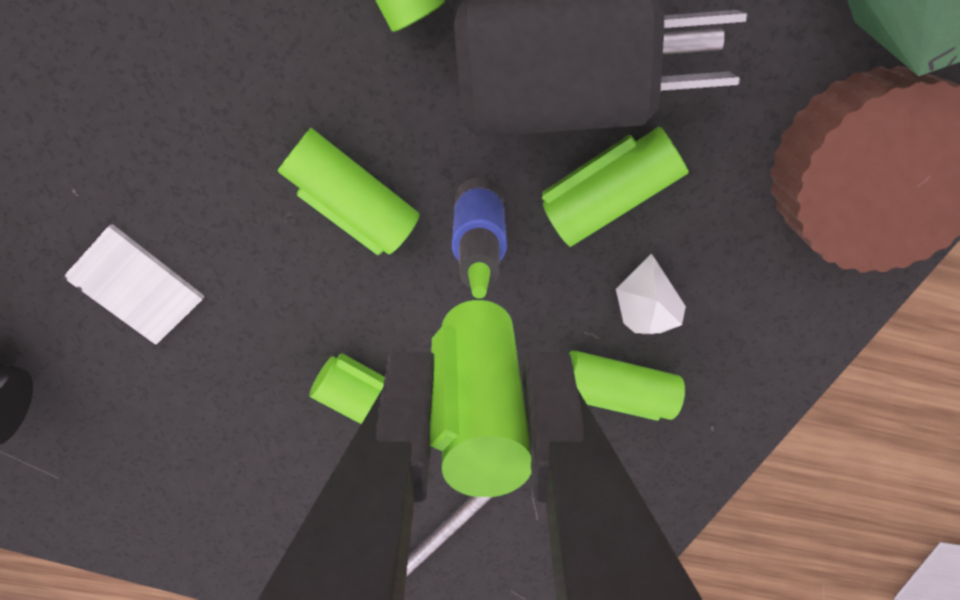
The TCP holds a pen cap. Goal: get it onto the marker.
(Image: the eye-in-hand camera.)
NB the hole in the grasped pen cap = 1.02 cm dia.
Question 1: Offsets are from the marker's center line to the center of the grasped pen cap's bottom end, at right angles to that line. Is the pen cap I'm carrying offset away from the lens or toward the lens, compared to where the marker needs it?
It's offset away from the lens.

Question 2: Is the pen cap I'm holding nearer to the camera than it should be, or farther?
It's farther than it should be.

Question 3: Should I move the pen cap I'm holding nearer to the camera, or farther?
I should move it nearer.

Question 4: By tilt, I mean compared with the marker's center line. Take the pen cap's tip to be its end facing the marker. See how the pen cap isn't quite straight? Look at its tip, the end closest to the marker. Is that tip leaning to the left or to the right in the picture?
Left

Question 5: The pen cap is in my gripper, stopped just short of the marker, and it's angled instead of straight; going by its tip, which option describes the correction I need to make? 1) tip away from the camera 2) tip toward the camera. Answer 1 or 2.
1

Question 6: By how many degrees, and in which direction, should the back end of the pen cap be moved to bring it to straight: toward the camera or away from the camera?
4.9°, toward the camera

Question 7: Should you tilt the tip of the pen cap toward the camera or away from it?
away
